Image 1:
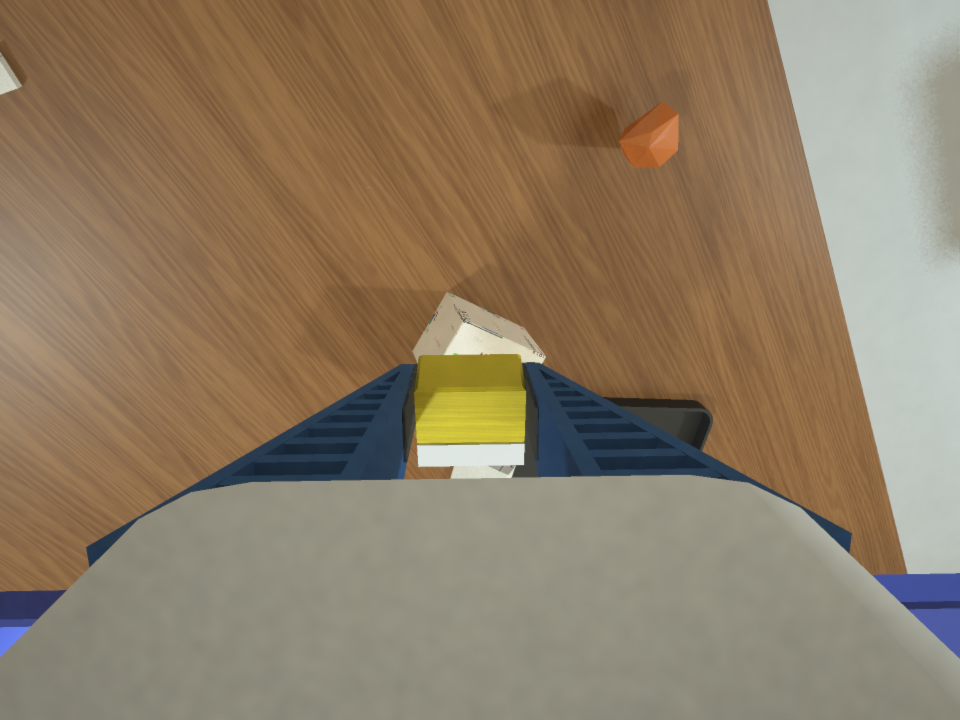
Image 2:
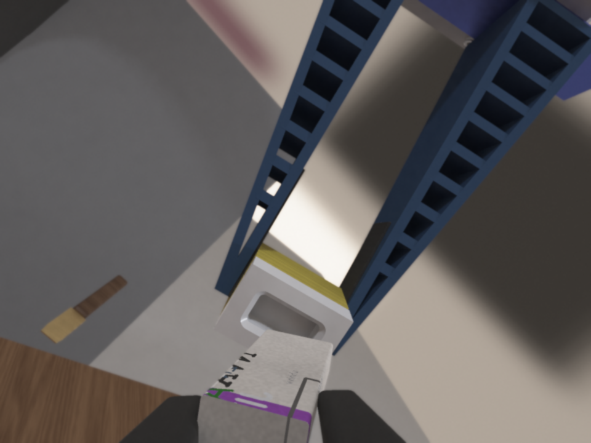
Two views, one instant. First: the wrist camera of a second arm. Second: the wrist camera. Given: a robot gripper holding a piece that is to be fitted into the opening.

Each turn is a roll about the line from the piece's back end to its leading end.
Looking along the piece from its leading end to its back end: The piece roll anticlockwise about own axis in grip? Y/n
yes
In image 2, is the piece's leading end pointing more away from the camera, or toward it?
away
